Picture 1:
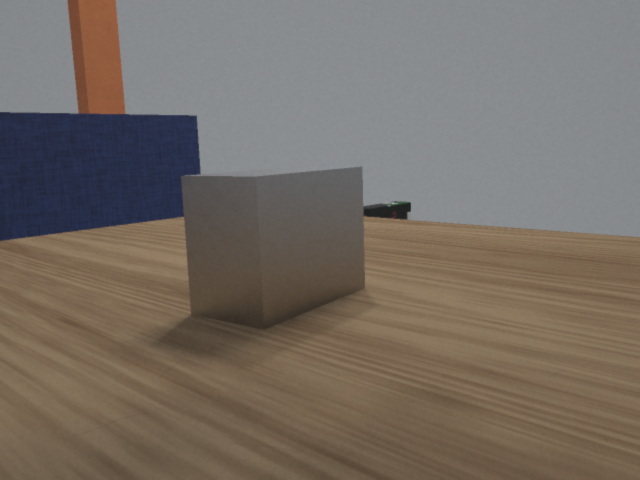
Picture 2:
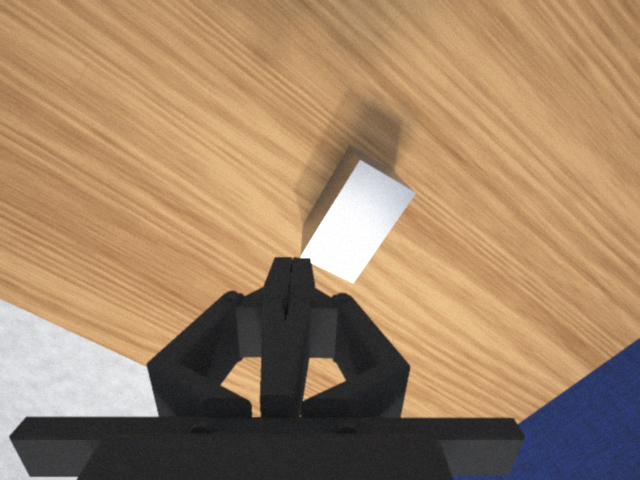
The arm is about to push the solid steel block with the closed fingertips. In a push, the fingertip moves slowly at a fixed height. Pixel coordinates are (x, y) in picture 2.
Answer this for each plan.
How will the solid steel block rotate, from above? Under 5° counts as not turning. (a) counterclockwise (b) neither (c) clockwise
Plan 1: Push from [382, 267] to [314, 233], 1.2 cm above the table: c
